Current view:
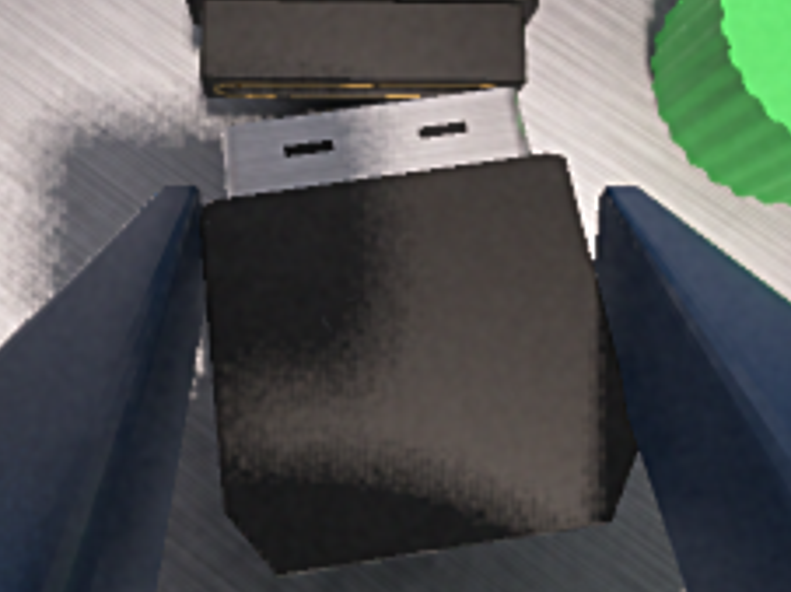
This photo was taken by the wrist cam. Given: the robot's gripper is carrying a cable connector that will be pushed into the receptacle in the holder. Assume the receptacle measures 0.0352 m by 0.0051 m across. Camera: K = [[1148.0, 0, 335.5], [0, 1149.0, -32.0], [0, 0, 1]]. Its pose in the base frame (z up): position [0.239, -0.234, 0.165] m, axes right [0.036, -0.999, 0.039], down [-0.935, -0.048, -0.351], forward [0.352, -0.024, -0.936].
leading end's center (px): (369, 112)
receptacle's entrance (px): (362, 91)
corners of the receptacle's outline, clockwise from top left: (220, 84), (504, 87), (497, 98), (223, 94)
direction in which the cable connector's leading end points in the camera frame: [-0.14, -0.86, 0.50]
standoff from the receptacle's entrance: 4 mm
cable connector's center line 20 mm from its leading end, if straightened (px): (371, 291)
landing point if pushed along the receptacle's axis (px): (369, 74)
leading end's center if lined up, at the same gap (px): (362, 126)

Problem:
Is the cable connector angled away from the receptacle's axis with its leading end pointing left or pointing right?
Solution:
left

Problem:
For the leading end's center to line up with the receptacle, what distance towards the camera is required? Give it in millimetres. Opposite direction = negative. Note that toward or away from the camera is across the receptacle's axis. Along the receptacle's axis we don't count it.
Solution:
-8

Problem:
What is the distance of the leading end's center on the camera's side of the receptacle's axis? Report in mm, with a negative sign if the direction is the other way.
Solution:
8

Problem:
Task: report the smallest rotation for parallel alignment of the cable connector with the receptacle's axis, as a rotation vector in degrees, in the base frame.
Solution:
[0, -10, -8]

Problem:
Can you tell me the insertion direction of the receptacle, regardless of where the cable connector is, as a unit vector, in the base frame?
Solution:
[1.00, 0.03, 0.00]

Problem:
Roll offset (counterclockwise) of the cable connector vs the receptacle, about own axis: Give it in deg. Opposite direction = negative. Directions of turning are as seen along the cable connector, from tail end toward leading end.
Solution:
2

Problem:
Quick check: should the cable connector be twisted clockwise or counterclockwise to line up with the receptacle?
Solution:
clockwise

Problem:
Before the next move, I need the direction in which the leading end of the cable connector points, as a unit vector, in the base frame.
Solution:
[0.97, 0.17, -0.17]

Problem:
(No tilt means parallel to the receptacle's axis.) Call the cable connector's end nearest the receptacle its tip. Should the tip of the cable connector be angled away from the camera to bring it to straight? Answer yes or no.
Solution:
no

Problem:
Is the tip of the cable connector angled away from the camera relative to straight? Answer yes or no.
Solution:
yes
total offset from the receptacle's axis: 8 mm
